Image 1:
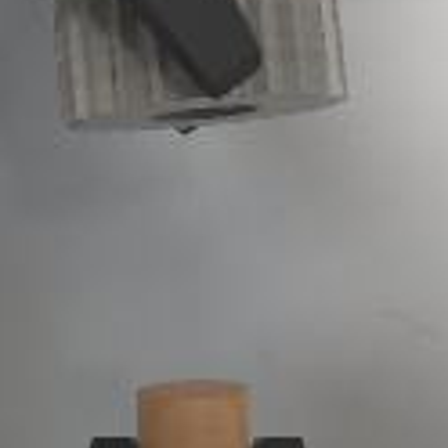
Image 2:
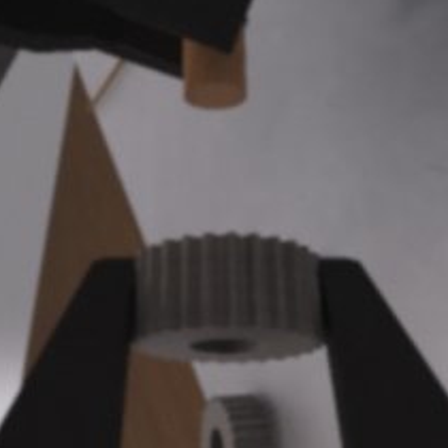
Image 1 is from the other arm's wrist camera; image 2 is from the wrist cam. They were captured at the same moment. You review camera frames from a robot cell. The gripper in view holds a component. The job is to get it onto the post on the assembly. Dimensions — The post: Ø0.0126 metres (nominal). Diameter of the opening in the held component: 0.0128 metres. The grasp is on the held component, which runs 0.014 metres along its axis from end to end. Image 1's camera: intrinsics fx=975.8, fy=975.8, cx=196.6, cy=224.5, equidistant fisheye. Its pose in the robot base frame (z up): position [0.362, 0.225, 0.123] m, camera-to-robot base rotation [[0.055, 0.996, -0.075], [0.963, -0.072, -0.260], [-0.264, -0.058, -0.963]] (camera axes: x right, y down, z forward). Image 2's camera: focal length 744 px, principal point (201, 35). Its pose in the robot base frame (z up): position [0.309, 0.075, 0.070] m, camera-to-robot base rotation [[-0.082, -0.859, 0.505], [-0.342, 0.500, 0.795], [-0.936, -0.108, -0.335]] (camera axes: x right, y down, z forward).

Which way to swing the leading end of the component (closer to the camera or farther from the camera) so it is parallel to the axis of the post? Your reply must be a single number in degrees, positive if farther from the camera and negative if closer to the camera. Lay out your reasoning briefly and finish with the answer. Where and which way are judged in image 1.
Leading end at (205, 113)
10 mm back along its center line: (197, 27)
If it were straight, that would be at (202, 27)
The difference has a component of 0.1 px closer to the camera
At about 1.71 px/mm, that's 0.1 / 1.71 = 0.1 mm
Its tail end leans asin(0.1 / 10) = 1° that way, so its leading end points farther from the camera
Final answer: -1

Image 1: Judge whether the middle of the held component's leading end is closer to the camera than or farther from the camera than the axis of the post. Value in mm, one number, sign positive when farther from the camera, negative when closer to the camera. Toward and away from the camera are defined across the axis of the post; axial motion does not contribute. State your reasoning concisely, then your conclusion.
Image 1: leading end at (205, 113), post at (192, 389)
Image 2: leading end at (225, 261), post at (215, 96)
Let g be the gap along the axis, d the offset away from image 1's camera, and s the offset to the right in image 1
s ≈ 2.5 mm
In image 1 it looks 30.7 mm out along the axis: 0.99 g + 0.17 d = 30.7
In image 2 it looks 1.6 mm across the axis (right is positive): 0.99 d - 0.11 s = 1.6
Solving: g = 30.7 mm, d = 1.9 mm
Final answer: 1.9

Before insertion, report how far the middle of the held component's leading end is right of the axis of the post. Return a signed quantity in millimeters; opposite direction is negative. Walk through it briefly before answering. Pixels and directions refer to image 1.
Leading end at (205, 113), post at (192, 389)
Gap along the axis ≈ 30.9 mm
Pushed straight on, it lands at (214, 385)
Its miss has a component of 22.0 px right
Scale that way ≈ 8.87 px/mm
Offset = 22.0 / 8.87 = 2.5 mm
Final answer: 2.5

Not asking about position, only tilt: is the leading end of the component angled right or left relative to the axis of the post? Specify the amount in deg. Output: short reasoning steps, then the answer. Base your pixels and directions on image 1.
Leading end at (205, 113)
10 mm back along its center line: (197, 27)
If it were straight, that would be at (202, 27)
The difference has a component of 5.6 px left
At about 8.77 px/mm, that's 5.6 / 8.77 = 0.6 mm
Its tail end leans asin(0.6 / 10) = 3° that way, so its leading end points right
Final answer: right, 3°
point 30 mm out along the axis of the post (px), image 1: (183, 120)
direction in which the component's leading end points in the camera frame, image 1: [0.10, 1.00, 0.01]
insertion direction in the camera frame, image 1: [0.03, 1.00, 0.01]
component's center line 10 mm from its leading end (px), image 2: (226, 320)
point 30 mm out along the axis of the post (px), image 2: (216, 252)
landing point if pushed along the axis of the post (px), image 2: (223, 102)
